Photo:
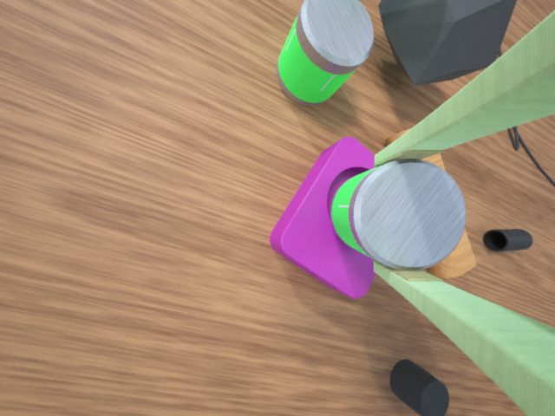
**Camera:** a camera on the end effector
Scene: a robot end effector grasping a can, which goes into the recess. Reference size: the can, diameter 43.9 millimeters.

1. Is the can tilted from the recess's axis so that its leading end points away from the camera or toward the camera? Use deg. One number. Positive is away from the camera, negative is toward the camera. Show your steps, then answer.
Leading end at [367, 212]
30 mm back along its center line: [392, 213]
If it were straight, that would be at [410, 208]
The difference has a component of 16.4 px toward the camera
At about 1.75 px/mm, that's 16.4 / 1.75 = 9.4 mm
Its tail end leans asin(9.4 / 30) = 18° that way, so its leading end points away from the camera
So: +18

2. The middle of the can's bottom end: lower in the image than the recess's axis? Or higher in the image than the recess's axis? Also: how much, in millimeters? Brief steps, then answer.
Leading end at [367, 212], recess at [361, 204]
Gap along the axis ≈ 6.4 mm
Pushed straight in, it lands at [360, 213]
Its miss has a component of 8.4 px down in the image
Scale that way ≈ 1.65 px/mm
Offset = 8.4 / 1.65 = 5.1 mm
So: Lower, 5.1 mm

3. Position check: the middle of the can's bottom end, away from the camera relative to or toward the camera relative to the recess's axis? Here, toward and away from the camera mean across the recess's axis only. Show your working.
Leading end at [367, 212], recess at [361, 204]
Gap along the axis ≈ 6.4 mm
Pushed straight in, it lands at [360, 213]
Its miss has a component of 2.4 px toward the camera
Scale that way ≈ 1.39 px/mm
Offset = 2.4 / 1.39 = 1.7 mm
So: Toward

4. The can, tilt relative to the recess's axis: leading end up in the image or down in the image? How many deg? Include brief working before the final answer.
Leading end at [367, 212]
30 mm back along its center line: [392, 213]
If it were straight, that would be at [410, 208]
The difference has a component of 3.2 px down in the image
At about 2.22 px/mm, that's 3.2 / 2.22 = 1.4 mm
Its tail end leans asin(1.4 / 30) = 3° that way, so its leading end points up in the image
So: Up, 3°
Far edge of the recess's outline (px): [391, 200]
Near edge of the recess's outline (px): [327, 208]
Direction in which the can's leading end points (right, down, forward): [0.01, 0.00, 1.00]
